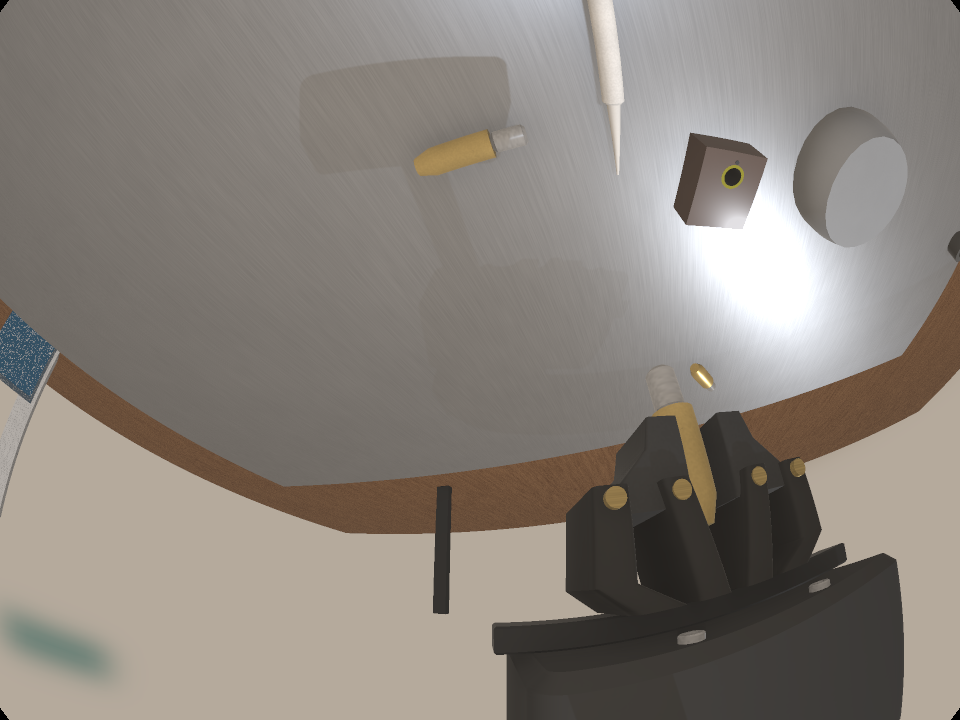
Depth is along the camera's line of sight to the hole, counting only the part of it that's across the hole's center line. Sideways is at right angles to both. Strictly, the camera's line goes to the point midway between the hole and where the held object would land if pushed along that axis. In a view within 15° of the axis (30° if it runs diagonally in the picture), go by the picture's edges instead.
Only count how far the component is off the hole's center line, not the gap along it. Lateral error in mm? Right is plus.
-60.1 mm

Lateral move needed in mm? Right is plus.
60.1 mm

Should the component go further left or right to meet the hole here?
right
